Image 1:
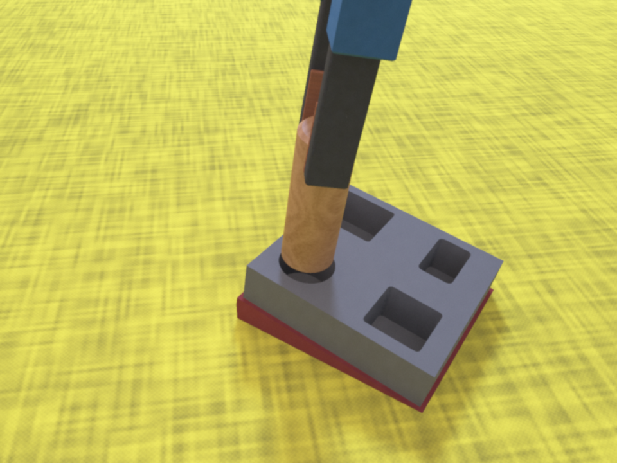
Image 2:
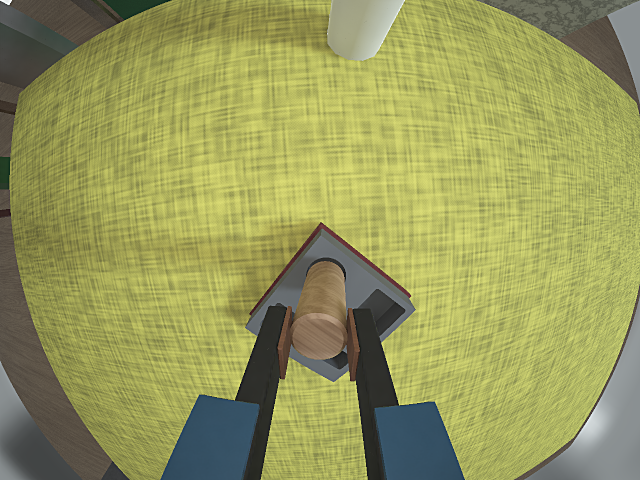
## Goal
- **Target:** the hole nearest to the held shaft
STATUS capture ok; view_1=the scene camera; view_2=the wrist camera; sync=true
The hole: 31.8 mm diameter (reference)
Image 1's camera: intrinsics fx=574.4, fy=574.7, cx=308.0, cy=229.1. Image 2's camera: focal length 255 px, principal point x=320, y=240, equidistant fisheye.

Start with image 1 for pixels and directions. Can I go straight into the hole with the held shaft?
Yes. It's lined up and straight, so push it straight in.
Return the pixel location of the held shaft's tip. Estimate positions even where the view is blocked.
x=307, y=255
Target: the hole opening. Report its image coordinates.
x=307, y=262
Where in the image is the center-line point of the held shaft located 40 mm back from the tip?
x=317, y=199
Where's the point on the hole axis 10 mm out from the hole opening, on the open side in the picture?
x=309, y=249
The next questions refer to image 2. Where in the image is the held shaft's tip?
x=325, y=278
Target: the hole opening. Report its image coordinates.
x=326, y=276
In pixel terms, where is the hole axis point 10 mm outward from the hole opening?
x=325, y=281
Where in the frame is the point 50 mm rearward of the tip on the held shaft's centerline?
x=321, y=309
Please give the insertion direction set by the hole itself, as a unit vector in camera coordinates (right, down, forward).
[0.04, -0.26, 0.96]
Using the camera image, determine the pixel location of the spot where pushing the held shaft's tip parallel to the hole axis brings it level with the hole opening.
x=325, y=275
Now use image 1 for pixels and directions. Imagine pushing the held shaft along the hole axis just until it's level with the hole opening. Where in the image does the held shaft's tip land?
x=305, y=263
